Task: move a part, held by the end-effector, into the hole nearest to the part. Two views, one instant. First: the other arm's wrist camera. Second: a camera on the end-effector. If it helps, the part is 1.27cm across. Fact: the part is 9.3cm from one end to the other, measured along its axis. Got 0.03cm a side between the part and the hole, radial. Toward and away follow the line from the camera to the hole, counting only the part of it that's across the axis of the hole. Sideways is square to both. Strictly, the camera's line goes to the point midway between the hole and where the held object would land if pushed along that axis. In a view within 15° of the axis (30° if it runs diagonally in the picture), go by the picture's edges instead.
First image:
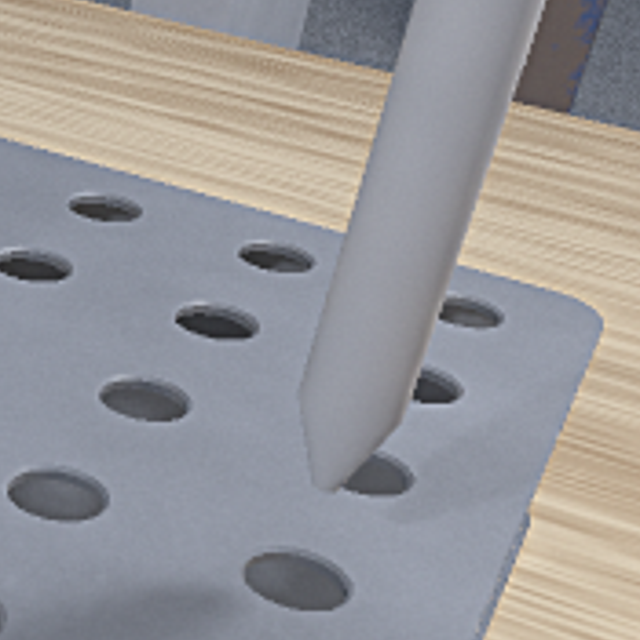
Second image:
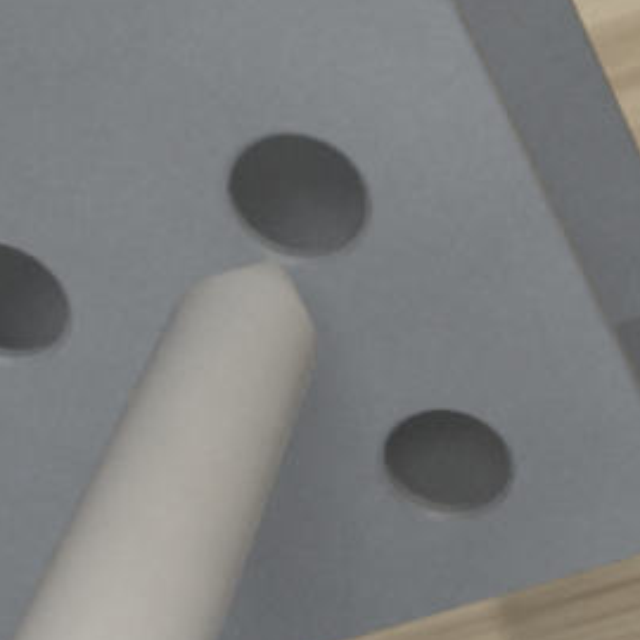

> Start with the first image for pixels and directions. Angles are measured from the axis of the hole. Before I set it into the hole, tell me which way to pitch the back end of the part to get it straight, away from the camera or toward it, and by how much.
Toward the camera by 2°
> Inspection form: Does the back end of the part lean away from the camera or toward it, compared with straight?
The back end leans 2° away from the camera.
